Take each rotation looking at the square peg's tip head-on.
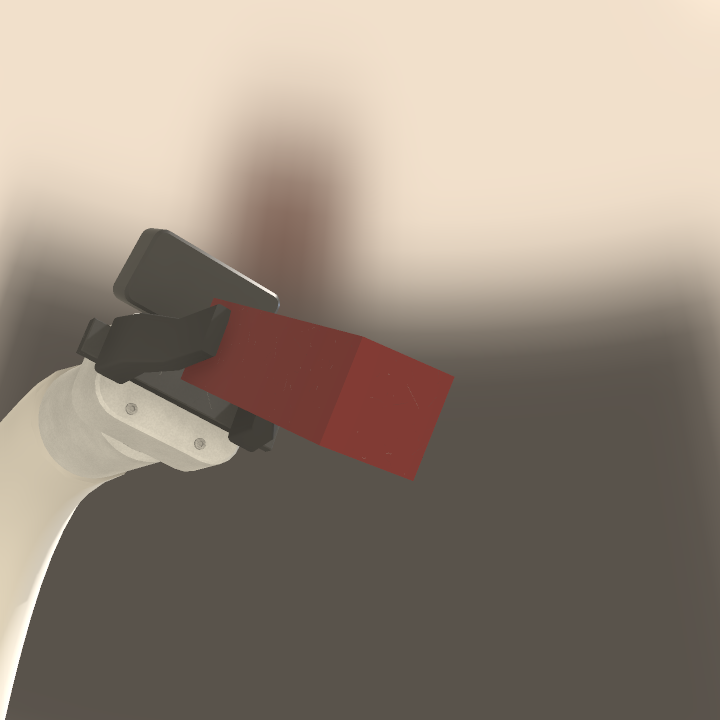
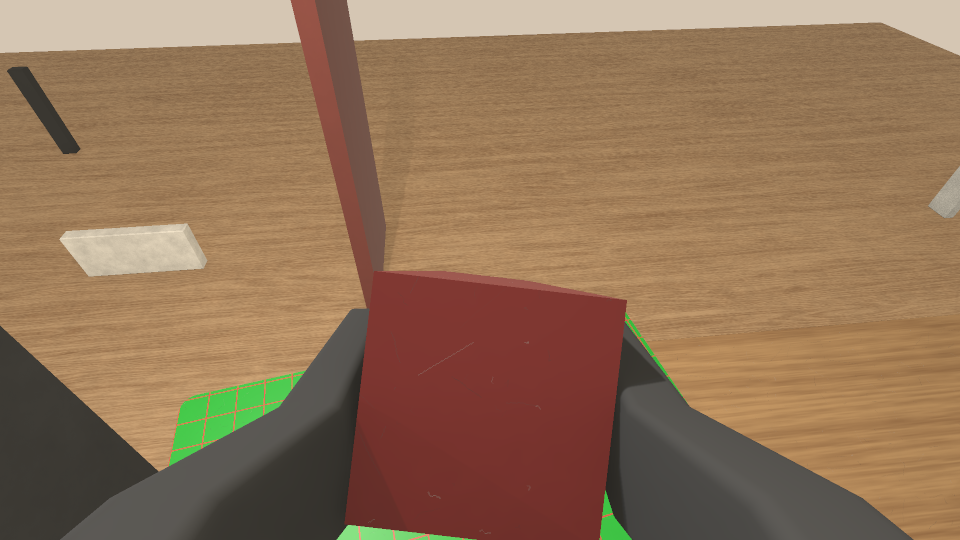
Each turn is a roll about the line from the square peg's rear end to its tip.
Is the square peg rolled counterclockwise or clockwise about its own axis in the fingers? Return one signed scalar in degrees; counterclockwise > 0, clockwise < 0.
7

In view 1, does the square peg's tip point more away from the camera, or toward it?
Toward

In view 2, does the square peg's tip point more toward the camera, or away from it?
Away
